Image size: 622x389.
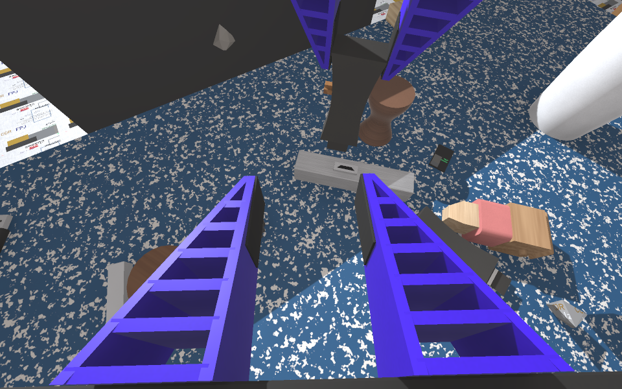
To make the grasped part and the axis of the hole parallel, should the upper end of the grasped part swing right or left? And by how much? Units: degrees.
0°
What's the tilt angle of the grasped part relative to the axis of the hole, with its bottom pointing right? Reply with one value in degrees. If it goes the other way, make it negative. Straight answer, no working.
0
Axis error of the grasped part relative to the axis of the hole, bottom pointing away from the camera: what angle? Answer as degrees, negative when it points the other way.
0
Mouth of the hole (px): (345, 167)
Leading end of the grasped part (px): (336, 148)
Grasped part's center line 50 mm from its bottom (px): (348, 101)
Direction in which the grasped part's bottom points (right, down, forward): [-0.05, 0.42, 0.91]
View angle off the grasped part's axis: 36°
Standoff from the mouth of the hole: 26.2 mm
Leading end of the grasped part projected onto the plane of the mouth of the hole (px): (332, 166)
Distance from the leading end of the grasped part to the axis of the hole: 11.9 mm
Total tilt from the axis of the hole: 0°
